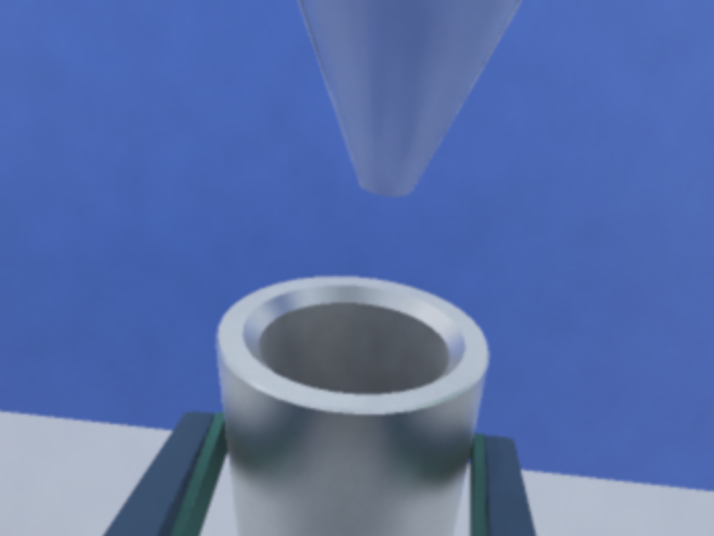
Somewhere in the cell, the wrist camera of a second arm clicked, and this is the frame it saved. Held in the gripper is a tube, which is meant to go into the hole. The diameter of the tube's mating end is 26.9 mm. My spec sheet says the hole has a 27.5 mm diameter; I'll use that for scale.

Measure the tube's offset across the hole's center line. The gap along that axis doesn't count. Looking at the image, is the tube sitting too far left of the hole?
No
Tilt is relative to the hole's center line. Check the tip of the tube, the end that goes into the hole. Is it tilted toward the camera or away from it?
Away from it
